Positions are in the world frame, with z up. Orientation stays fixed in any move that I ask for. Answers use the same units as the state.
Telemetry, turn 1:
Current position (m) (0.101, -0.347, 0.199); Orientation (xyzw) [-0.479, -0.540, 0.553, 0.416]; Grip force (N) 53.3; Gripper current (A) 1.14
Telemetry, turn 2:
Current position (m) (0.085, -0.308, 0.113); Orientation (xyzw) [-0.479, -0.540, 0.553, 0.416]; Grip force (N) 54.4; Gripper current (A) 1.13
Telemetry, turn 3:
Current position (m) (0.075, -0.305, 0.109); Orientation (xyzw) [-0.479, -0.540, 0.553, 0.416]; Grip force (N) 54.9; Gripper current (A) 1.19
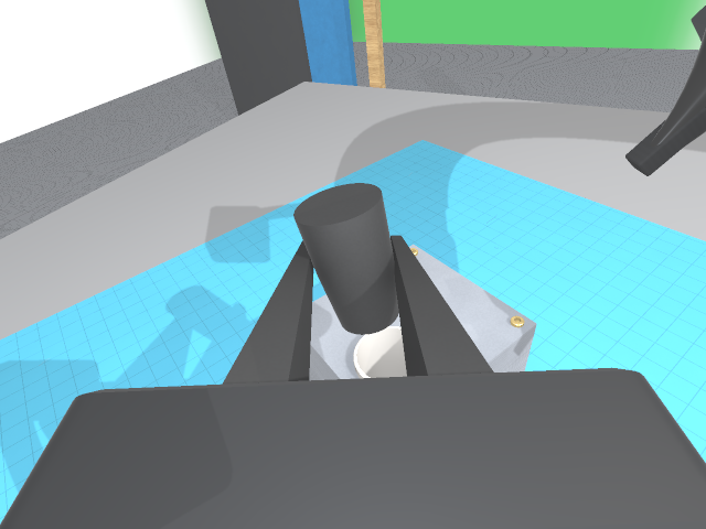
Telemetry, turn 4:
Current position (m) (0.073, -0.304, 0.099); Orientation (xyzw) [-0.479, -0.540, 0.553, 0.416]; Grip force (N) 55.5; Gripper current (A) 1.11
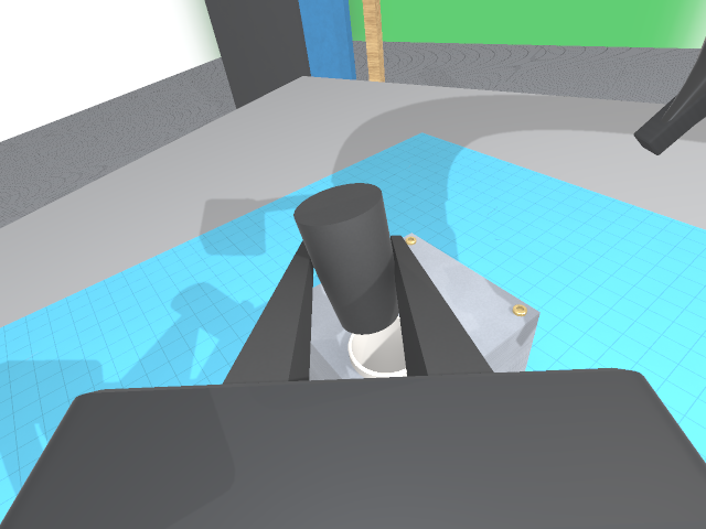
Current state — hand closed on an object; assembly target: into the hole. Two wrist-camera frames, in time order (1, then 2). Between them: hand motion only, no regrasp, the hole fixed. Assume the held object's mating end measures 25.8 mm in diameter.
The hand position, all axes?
(0.073, -0.304, 0.099)
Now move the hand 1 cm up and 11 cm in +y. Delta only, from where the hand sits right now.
(0.000, 0.110, 0.010)
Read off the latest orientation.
[-0.479, -0.540, 0.553, 0.416]
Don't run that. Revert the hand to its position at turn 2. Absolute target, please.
(0.085, -0.308, 0.113)
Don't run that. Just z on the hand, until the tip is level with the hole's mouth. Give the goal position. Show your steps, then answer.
Now at (0.073, -0.304, 0.099)
Move by (0.000, 0.000, -0.016)
x: 0.073 + 0.000 = 0.073
y: -0.304 + 0.000 = -0.304
z: 0.099 - 0.016 = 0.083
=> (0.073, -0.304, 0.083)
